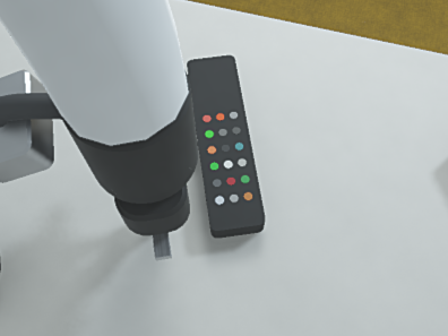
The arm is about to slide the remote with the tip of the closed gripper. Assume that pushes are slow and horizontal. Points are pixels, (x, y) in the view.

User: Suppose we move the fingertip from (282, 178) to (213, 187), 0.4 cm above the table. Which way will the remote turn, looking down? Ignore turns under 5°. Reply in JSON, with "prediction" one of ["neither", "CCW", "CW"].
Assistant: {"prediction": "CW"}
